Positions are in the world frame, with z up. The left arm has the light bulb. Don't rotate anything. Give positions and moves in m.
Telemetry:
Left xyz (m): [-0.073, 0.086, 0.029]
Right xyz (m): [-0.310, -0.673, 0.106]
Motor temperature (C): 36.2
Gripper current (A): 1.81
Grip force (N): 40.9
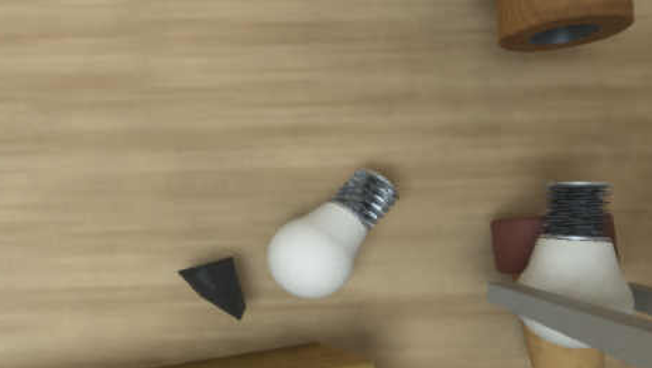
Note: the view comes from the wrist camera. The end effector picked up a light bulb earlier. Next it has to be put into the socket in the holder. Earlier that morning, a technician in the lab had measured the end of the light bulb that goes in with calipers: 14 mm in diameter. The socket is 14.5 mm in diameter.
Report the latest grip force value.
40.9 N
